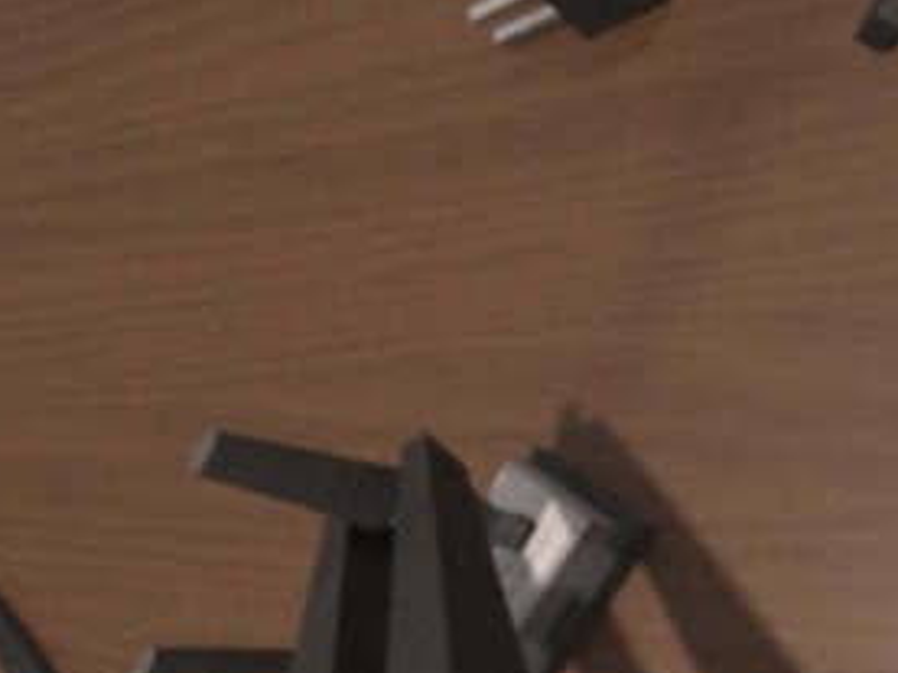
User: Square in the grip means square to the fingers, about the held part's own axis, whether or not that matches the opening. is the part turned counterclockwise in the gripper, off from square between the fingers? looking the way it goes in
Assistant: yes

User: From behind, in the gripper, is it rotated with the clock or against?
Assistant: against

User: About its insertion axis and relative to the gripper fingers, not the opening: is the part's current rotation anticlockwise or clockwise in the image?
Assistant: anticlockwise
